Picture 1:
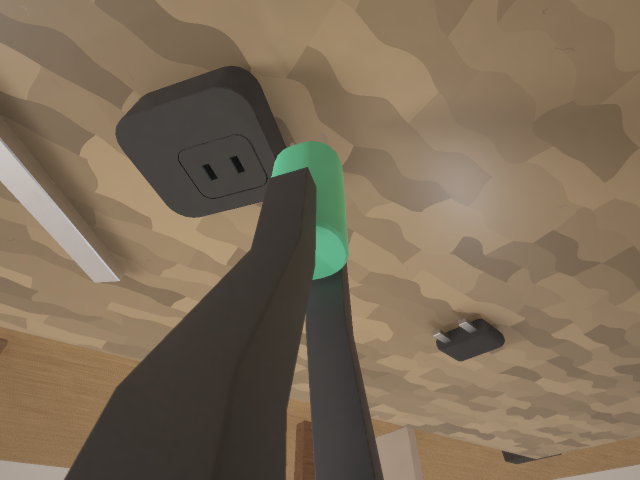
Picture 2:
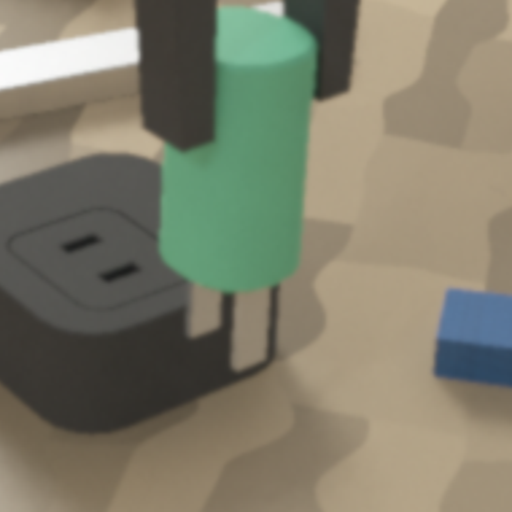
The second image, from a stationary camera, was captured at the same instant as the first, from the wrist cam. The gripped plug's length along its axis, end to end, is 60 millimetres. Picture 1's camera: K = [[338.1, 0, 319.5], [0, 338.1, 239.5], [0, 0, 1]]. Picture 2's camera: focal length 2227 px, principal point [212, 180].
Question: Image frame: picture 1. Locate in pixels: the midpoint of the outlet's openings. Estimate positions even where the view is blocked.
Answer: [223, 169]
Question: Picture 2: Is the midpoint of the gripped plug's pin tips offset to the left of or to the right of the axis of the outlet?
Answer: Right
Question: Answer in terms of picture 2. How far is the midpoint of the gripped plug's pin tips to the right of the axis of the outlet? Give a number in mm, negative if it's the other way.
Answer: 22.6
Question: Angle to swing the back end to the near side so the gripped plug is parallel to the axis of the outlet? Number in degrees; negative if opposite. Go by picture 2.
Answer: 1
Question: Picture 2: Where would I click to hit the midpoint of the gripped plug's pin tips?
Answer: [225, 348]
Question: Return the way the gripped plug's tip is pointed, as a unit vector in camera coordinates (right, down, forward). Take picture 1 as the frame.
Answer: [0.01, -0.69, 0.72]
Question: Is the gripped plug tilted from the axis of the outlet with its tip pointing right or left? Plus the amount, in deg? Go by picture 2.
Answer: 1° left
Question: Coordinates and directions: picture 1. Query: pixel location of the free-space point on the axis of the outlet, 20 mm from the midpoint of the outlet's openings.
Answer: [213, 199]
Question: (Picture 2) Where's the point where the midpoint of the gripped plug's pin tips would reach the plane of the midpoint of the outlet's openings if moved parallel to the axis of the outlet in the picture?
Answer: [225, 349]
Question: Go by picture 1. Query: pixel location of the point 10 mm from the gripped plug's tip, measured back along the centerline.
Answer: [309, 158]
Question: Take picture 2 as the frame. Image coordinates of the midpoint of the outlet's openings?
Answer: [100, 257]
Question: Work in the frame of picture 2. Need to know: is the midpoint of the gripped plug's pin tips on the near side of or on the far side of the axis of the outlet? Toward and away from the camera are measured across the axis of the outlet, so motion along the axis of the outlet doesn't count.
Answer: Near side
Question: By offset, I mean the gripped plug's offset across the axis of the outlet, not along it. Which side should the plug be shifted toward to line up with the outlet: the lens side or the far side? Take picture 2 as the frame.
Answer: the far side
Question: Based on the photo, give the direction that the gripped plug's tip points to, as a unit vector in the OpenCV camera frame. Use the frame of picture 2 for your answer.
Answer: [-0.05, 0.88, 0.47]
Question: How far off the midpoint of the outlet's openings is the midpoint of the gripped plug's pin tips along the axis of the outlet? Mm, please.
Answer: 0.2 mm
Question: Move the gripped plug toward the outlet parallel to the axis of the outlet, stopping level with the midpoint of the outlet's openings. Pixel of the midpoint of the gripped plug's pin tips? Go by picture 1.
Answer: [310, 144]
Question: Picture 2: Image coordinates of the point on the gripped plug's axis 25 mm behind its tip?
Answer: [232, 223]
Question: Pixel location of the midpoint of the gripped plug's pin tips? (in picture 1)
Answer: [310, 145]
